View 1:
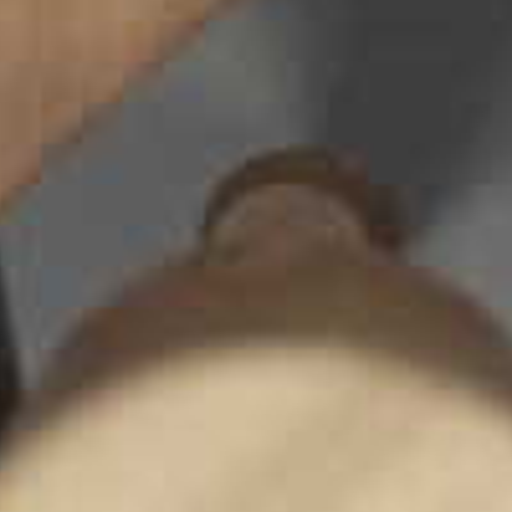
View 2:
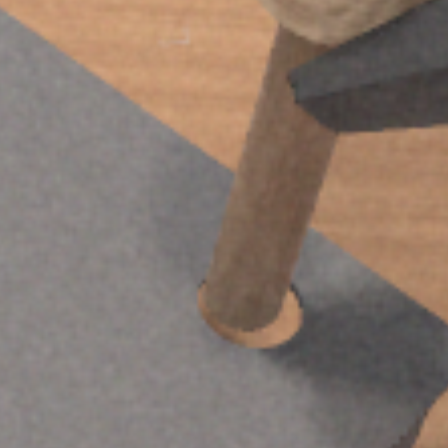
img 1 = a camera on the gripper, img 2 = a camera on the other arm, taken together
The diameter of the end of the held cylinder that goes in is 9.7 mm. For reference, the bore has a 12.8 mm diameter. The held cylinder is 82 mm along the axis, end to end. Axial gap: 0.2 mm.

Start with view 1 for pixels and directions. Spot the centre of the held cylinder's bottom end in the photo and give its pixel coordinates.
(289, 254)
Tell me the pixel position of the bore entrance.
(301, 241)
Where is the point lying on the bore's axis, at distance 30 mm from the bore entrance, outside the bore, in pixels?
(303, 325)
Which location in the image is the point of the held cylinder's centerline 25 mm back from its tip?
(288, 324)
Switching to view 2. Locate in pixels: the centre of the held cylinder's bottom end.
(242, 297)
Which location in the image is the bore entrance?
(250, 303)
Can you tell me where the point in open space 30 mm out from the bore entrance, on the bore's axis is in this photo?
(296, 154)
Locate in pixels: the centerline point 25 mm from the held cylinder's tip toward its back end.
(279, 174)
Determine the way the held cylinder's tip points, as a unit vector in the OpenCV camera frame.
[-0.07, 0.65, 0.76]
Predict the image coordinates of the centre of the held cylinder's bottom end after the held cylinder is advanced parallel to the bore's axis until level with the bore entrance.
(242, 298)
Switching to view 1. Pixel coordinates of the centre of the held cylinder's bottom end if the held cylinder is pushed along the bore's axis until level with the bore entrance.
(289, 254)
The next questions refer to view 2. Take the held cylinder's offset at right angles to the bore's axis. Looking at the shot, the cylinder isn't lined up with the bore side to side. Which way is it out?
Left
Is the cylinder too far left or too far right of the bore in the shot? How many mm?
Left, 1.1 mm
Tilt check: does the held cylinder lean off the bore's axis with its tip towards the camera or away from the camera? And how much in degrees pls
0°
